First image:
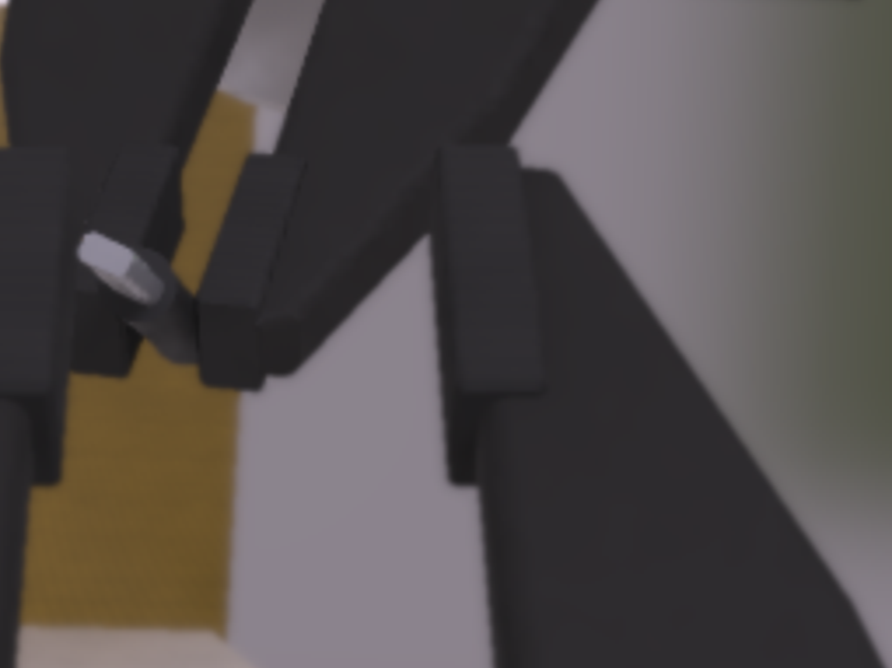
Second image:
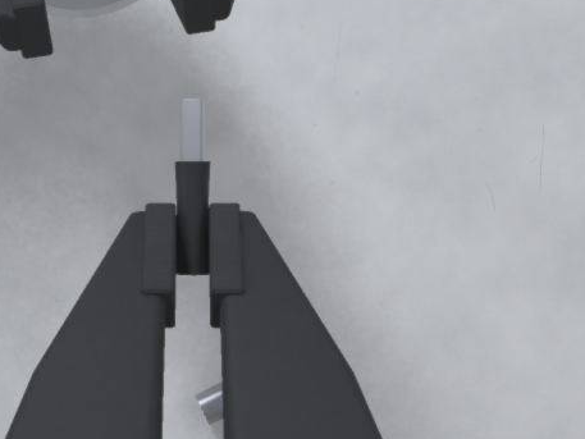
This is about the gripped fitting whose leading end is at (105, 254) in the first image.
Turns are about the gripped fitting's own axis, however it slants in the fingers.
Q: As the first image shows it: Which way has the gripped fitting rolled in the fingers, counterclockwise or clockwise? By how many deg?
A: clockwise, 19.7°

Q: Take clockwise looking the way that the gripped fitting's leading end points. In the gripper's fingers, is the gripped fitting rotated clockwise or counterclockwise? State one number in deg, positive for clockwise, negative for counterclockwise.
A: -19.7

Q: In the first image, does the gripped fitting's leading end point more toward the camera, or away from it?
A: toward
